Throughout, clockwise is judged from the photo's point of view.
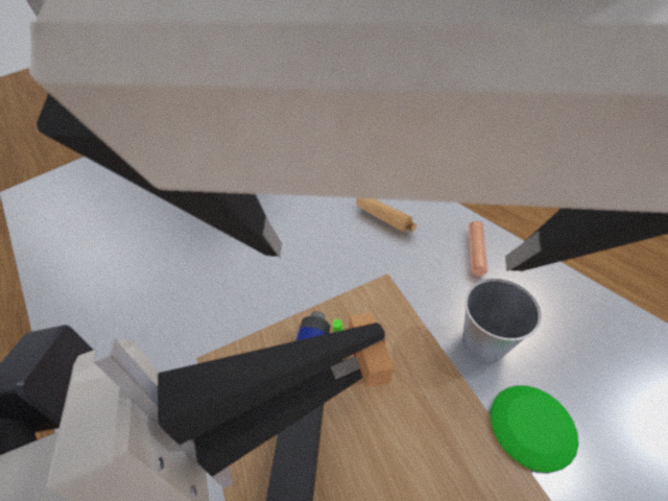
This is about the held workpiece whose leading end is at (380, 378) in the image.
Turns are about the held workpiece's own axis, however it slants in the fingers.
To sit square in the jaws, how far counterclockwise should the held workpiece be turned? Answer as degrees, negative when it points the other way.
11.3
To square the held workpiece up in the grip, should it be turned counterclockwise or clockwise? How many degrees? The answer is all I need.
Counterclockwise, 11.3°
